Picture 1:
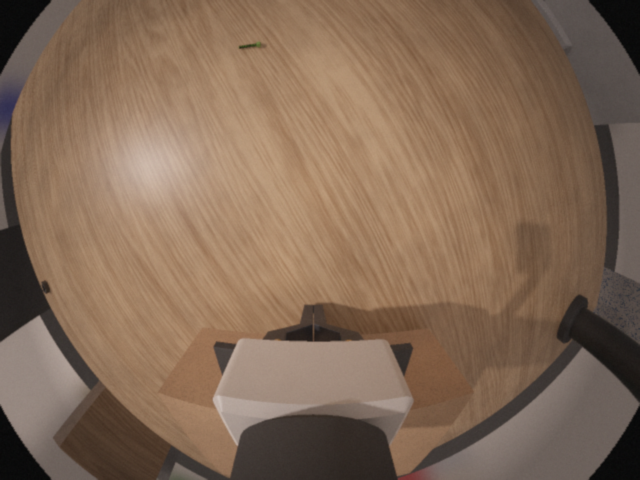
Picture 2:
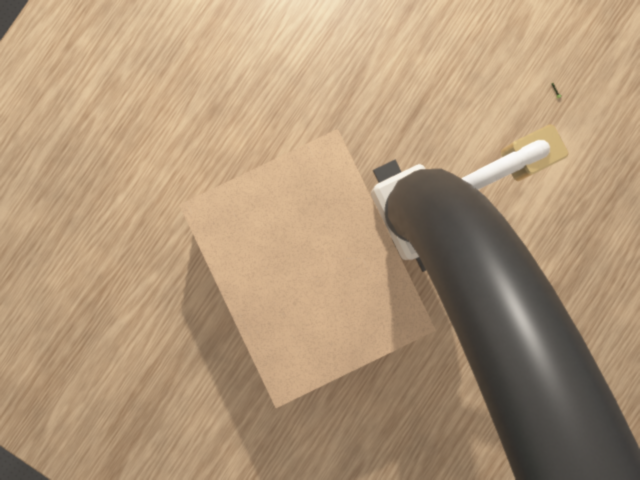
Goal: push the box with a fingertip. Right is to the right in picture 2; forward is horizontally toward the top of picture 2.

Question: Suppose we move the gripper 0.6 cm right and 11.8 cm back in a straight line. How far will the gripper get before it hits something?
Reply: About 0.6 cm
